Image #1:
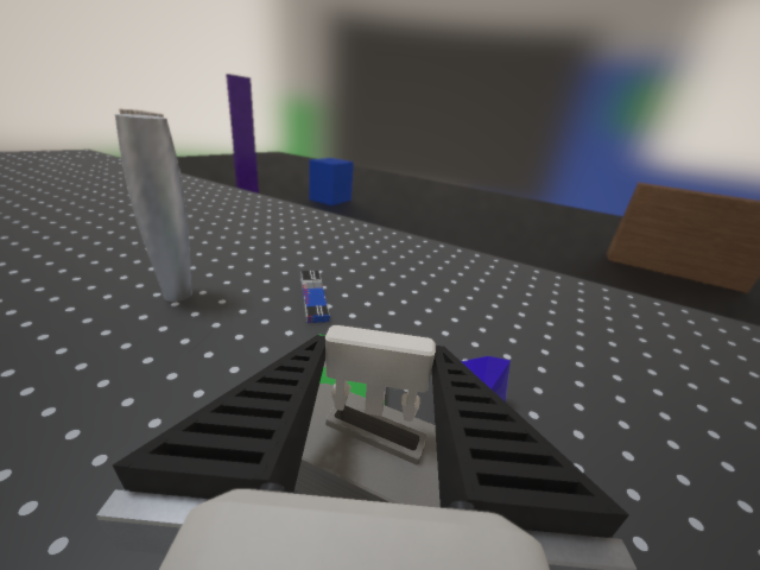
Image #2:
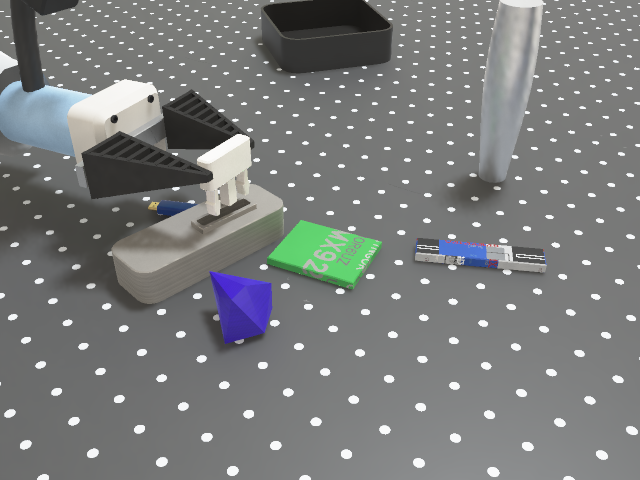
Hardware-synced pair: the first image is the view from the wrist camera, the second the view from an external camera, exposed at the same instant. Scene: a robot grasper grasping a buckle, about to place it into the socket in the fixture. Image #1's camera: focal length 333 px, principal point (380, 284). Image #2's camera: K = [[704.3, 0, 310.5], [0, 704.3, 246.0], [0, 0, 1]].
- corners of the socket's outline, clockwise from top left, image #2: (195, 220), (243, 198), (251, 203), (203, 226)
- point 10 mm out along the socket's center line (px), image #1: (378, 409)
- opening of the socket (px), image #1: (376, 426)
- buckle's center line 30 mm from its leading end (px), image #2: (224, 158)
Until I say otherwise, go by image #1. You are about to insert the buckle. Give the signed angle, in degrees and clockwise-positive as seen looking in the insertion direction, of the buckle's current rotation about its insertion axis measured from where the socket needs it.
-15°
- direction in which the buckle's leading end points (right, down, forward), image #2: [0.02, 0.83, 0.56]
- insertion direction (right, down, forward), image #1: [-0.10, 0.88, 0.46]
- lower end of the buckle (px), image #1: (374, 408)
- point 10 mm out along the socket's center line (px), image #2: (222, 197)
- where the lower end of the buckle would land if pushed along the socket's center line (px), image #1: (373, 419)
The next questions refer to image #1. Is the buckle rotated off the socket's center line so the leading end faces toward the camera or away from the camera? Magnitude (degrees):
away, 2°
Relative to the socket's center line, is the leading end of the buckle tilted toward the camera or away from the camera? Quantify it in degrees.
away, 2°
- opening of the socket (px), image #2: (224, 211)
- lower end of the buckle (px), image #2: (229, 202)
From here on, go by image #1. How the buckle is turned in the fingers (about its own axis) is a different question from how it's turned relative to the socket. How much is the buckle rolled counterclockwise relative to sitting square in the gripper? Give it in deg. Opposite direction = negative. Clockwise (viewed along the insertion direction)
-5
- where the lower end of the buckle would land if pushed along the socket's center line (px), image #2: (229, 211)
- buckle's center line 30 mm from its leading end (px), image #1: (379, 353)
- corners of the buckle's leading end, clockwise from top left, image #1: (338, 396), (413, 408), (412, 422), (334, 409)
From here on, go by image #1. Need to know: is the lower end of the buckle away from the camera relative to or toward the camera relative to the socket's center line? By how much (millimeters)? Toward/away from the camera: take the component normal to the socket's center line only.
away, 3.1 mm
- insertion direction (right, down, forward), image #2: [0.01, 0.81, 0.59]
